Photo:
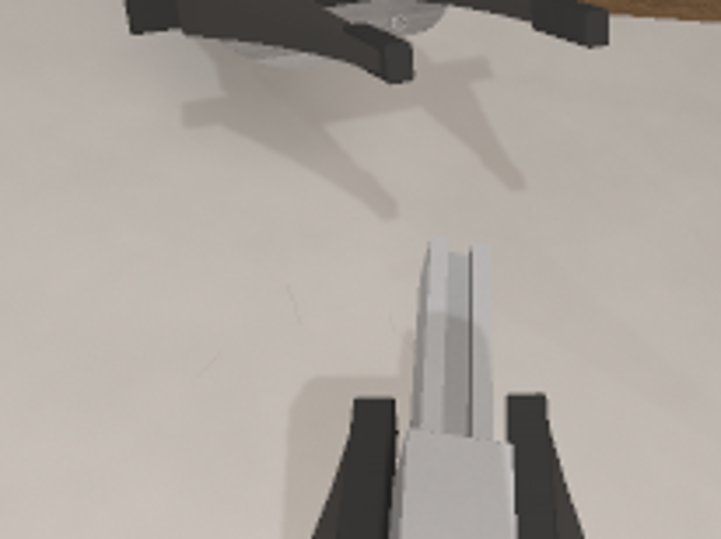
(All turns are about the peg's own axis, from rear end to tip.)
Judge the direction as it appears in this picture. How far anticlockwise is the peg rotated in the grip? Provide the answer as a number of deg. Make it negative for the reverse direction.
-15
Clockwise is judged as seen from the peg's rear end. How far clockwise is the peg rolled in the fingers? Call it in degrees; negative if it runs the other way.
+15
